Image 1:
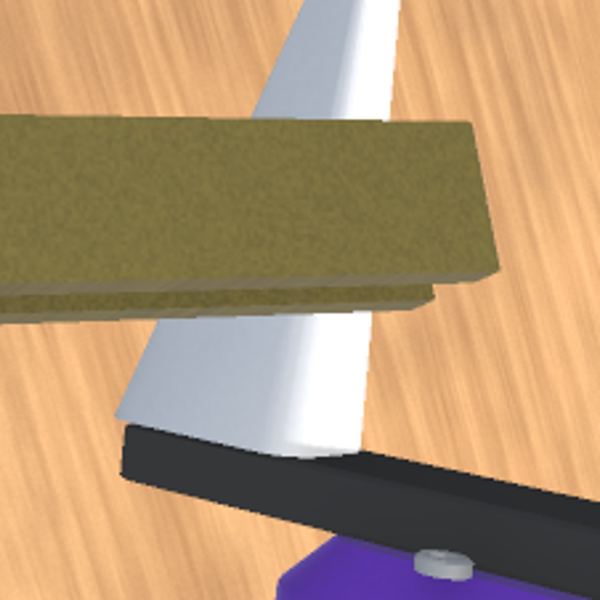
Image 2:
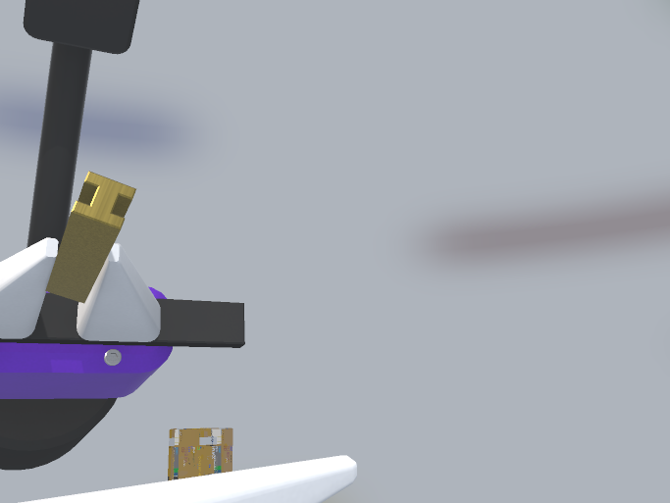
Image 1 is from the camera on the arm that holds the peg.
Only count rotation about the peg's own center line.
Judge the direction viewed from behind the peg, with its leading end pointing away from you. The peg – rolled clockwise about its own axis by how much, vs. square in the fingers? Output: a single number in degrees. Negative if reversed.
-16
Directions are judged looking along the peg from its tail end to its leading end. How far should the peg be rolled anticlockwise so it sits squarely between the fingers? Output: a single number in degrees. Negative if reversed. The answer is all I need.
-16
